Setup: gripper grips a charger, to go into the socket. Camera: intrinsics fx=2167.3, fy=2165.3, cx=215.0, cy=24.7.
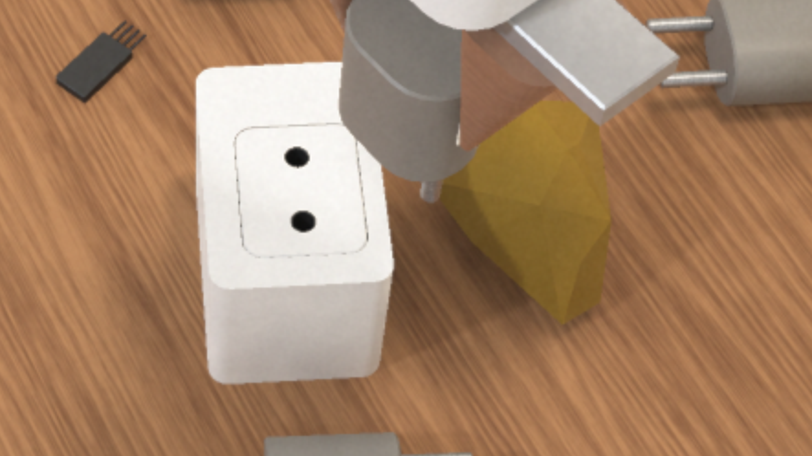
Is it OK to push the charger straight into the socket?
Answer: No. Twist the charger 35 deg clockwise, as seen from its rear end. Shift the charger 23.3 mm left and 23.4 mm away from the camera. Then guide it straight in.

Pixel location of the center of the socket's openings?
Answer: (300, 188)

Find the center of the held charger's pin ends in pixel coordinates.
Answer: (401, 166)

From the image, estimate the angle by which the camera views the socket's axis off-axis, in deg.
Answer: 33

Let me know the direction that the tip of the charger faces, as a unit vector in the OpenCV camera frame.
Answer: [0.00, 0.58, 0.82]

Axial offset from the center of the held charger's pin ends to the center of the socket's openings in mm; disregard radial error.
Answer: 50.3 mm

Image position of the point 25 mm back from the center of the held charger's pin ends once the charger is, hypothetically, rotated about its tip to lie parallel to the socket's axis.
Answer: (410, 103)

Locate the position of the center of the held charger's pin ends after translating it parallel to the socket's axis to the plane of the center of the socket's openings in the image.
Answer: (386, 279)

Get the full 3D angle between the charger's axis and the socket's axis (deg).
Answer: 2
